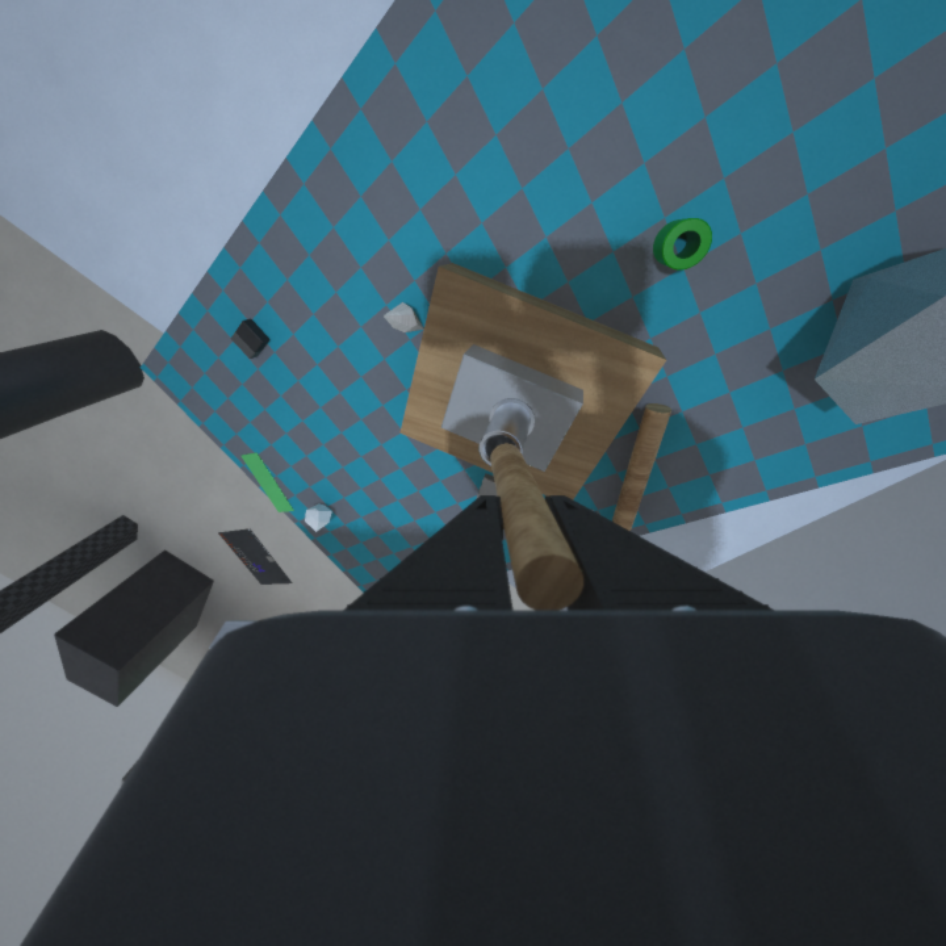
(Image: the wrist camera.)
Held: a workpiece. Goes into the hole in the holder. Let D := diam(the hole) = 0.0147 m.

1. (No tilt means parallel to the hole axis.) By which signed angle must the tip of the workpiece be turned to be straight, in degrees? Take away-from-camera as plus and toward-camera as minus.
-18°

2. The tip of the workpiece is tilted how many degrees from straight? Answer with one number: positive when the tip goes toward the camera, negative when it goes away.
-18°

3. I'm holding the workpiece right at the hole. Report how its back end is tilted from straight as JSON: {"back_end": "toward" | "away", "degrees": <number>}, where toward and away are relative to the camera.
{"back_end": "toward", "degrees": 18}

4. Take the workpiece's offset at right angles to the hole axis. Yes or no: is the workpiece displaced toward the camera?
Yes

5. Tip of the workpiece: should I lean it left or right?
Right.

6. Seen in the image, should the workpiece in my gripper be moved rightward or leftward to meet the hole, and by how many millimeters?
Leftward, 3.8 mm

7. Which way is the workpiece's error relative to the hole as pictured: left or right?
Right
